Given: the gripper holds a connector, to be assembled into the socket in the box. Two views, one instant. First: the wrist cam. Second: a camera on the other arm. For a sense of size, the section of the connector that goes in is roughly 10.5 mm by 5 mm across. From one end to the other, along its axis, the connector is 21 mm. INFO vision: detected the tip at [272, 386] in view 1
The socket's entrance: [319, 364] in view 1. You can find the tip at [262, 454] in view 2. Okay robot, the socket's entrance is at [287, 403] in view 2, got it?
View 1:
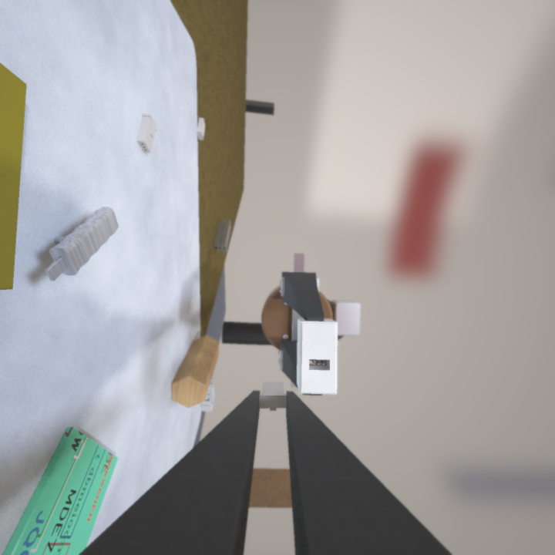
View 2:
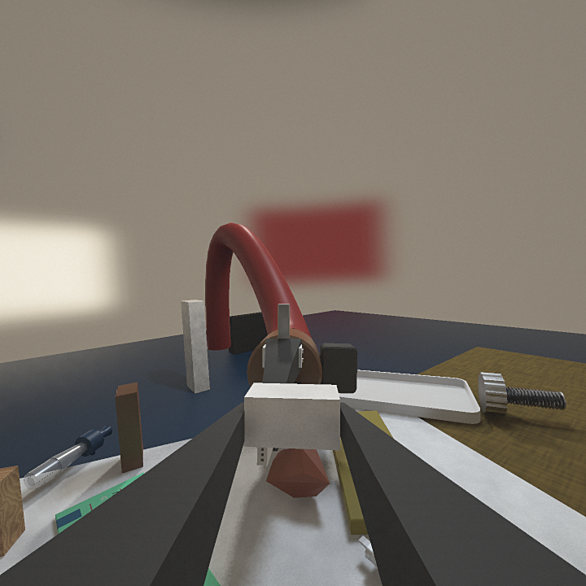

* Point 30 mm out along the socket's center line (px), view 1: [331, 384]
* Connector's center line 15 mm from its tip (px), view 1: [272, 396]
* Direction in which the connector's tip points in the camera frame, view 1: [-0.02, 0.09, 1.00]
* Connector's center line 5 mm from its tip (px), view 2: [264, 448]
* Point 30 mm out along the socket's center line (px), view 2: [292, 382]
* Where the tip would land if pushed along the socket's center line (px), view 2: [262, 455]
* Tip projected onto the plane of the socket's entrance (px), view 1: [272, 386]
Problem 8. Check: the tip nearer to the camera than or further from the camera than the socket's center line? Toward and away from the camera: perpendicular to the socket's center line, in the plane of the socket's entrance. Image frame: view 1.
Further
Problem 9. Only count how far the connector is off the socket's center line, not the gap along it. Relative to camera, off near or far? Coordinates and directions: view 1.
Far
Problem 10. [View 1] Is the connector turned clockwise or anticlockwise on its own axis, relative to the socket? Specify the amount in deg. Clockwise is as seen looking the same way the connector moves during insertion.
1.4° anticlockwise
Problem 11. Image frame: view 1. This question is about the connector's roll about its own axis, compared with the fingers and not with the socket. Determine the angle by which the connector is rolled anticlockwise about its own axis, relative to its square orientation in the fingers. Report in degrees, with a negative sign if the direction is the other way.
1.5
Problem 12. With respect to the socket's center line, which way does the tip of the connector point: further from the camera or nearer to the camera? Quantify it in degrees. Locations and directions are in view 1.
1.8° further
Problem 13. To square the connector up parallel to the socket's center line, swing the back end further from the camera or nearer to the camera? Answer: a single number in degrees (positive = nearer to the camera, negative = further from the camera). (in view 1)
-1.8
